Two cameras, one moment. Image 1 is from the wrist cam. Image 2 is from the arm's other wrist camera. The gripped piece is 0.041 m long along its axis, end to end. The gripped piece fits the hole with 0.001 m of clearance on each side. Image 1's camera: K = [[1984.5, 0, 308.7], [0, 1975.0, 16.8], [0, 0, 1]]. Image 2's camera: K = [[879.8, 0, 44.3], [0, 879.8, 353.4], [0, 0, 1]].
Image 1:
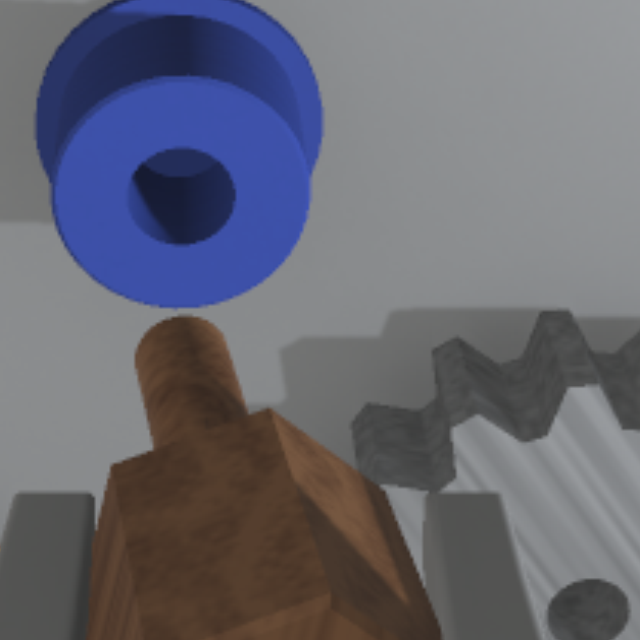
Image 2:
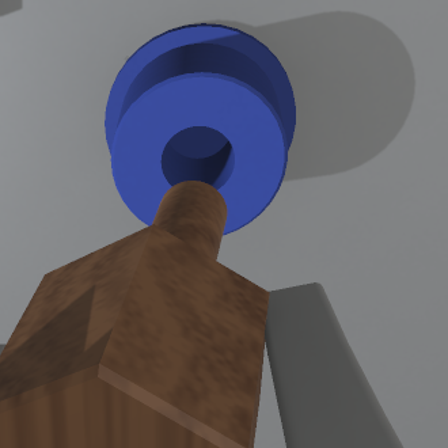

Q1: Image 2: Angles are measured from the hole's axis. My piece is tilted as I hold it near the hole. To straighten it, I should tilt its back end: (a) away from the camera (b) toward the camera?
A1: b
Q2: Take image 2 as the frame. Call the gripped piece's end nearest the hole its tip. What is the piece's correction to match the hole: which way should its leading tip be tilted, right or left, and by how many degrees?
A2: Left, 7 degrees
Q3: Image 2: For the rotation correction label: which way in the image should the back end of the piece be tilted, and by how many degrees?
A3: Right, 7°
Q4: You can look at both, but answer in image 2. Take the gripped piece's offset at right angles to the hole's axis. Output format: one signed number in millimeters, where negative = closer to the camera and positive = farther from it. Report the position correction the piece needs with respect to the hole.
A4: 3
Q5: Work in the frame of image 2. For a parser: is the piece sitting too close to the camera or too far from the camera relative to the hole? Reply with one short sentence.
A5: It is too close to the camera.
